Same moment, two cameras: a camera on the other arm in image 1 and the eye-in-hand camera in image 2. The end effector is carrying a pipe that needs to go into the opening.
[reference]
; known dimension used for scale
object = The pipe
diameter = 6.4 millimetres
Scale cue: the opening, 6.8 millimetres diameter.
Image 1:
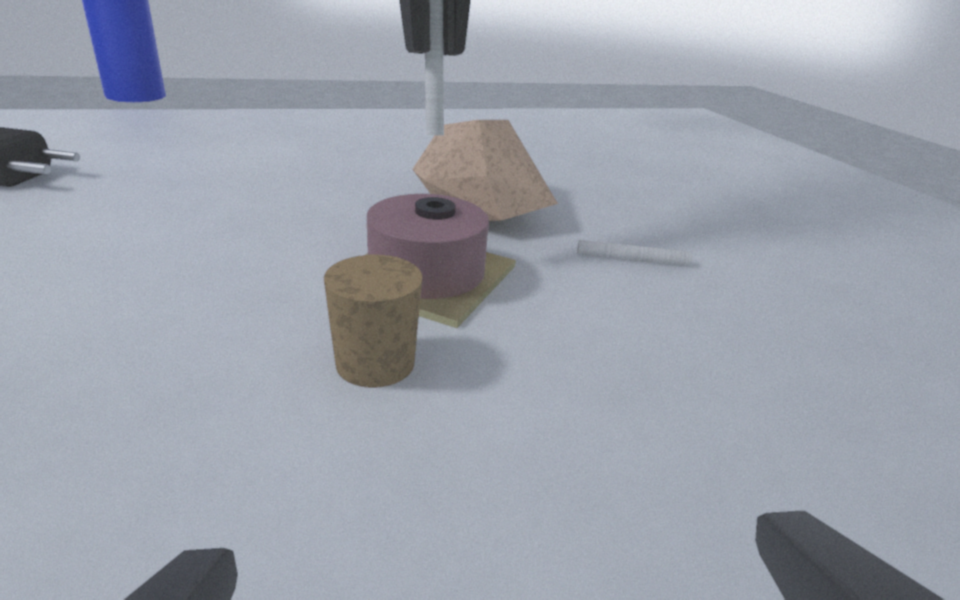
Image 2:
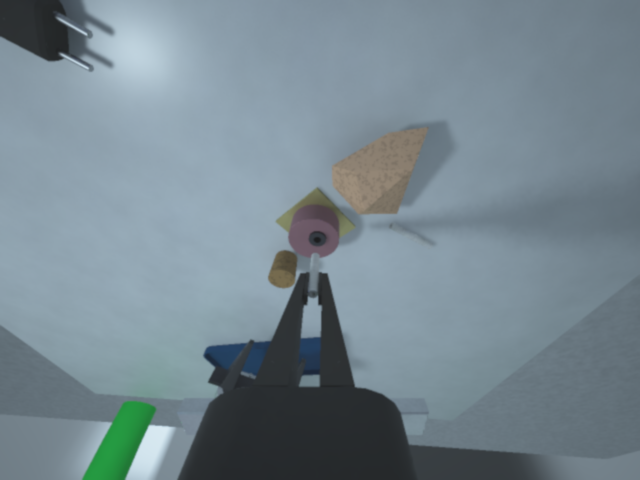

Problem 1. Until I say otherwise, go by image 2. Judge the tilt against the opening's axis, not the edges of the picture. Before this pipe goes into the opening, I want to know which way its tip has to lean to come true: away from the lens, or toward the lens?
Toward the lens

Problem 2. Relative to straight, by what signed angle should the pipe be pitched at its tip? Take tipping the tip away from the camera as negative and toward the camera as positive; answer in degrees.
+15°

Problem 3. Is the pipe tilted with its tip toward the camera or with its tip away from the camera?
It's tilted 15° with its tip away from the camera.

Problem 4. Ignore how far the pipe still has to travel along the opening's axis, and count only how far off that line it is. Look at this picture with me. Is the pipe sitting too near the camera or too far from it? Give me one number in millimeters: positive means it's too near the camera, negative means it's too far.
+3.7 mm
